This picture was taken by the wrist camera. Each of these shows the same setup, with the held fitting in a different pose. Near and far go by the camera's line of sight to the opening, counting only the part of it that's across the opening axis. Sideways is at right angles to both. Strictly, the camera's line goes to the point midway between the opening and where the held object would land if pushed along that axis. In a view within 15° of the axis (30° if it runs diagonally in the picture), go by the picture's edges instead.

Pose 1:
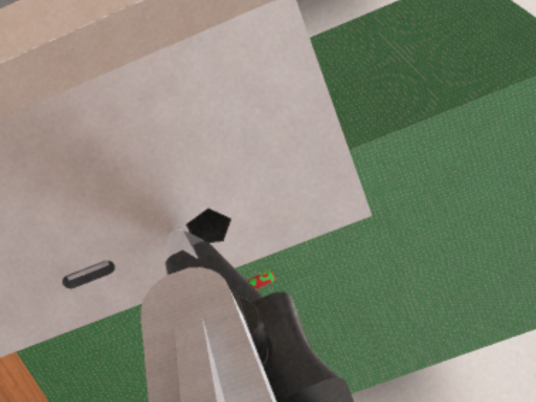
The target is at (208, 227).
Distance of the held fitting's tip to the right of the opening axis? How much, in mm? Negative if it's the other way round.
-4.7
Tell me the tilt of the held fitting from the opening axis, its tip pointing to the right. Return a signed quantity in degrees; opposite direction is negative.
-6.2
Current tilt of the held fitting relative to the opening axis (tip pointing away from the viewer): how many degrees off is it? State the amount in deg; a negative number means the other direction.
-2.6

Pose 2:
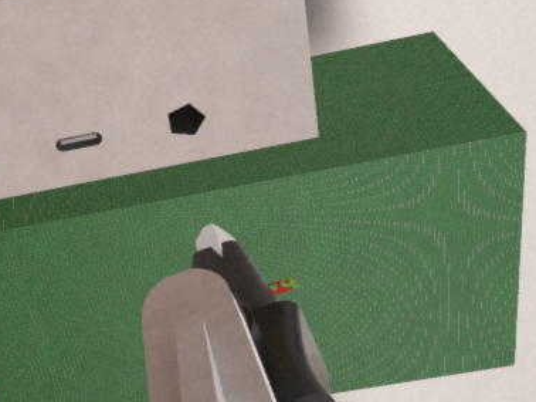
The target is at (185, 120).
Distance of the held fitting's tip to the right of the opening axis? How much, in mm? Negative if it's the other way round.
-1.4
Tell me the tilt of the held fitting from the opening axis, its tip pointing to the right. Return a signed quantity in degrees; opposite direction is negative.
0.8
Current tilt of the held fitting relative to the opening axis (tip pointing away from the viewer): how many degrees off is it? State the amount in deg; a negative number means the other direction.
-0.7

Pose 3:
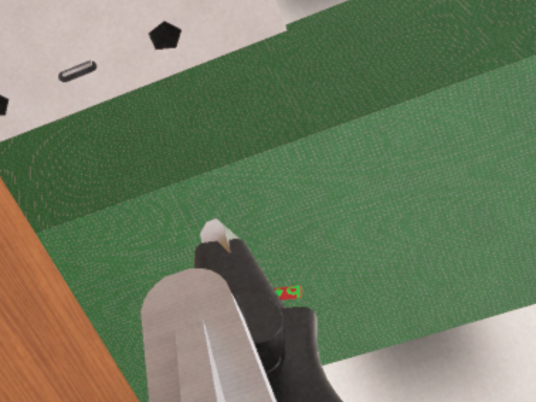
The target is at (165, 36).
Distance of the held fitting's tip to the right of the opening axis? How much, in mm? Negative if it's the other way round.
-0.8
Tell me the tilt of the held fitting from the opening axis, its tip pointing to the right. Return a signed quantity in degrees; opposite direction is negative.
1.2
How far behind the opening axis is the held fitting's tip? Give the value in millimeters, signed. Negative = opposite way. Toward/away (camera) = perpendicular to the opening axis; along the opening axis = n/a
2.4
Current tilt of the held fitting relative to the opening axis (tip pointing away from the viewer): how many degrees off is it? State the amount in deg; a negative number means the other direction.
-0.9

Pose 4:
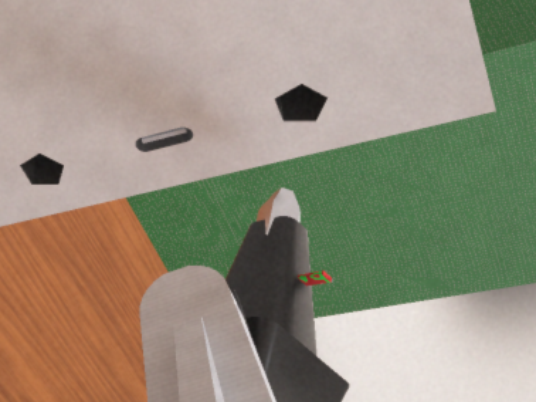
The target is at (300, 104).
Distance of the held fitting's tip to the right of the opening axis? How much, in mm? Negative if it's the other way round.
-3.9
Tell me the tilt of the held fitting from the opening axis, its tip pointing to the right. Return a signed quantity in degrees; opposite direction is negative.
15.4
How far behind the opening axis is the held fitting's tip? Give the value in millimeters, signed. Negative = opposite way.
10.0
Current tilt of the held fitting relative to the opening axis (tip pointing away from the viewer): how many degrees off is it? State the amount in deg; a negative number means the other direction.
-8.7

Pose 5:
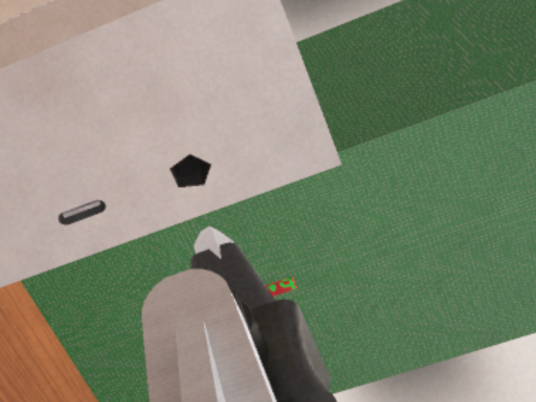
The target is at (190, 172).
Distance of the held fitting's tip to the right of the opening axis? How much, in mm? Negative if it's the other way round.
0.0
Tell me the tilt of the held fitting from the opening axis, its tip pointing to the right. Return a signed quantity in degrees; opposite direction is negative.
0.0
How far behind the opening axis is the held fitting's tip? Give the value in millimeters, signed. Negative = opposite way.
0.0
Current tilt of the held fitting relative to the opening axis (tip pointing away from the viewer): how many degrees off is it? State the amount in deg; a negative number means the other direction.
0.0

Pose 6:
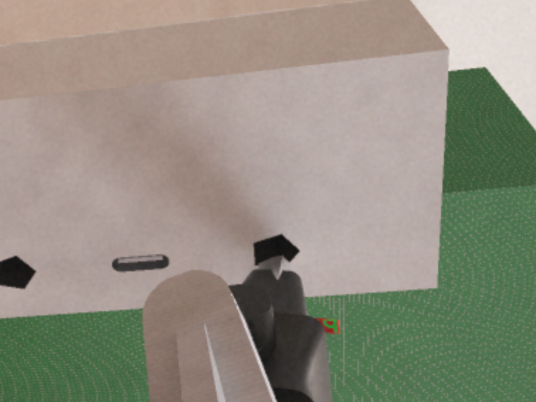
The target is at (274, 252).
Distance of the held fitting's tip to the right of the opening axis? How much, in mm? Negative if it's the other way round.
0.4
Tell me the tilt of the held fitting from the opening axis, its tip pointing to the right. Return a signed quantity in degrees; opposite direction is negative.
14.4
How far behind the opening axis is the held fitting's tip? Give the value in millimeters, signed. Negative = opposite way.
1.5
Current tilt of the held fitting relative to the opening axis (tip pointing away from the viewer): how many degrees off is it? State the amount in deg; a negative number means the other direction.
13.4

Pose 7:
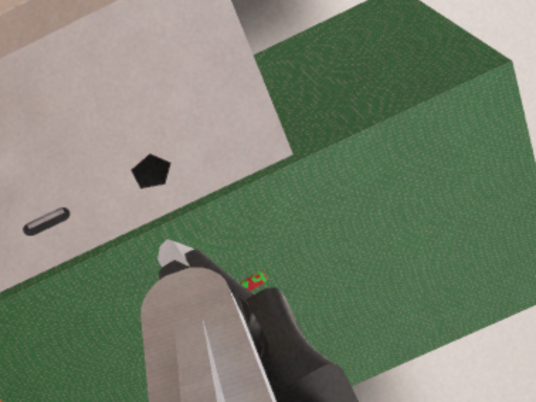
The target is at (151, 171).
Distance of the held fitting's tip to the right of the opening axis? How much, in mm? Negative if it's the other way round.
-2.7
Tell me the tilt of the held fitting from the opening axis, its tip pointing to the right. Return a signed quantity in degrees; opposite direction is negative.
-5.3
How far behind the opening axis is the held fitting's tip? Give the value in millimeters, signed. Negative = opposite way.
1.3

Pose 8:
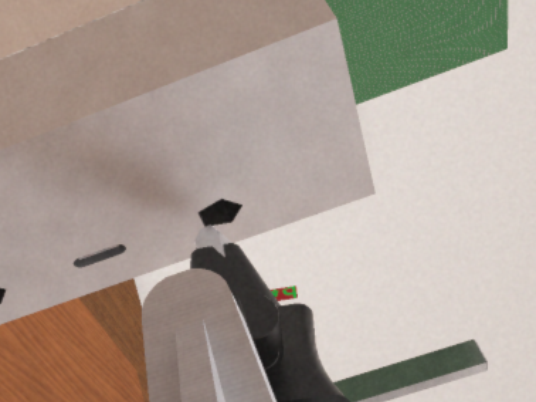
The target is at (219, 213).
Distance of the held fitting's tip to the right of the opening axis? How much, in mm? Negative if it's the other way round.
-2.5
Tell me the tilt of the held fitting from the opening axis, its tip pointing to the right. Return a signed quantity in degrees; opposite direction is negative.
2.0
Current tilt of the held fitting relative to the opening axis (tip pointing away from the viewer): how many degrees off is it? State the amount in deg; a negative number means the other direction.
16.7
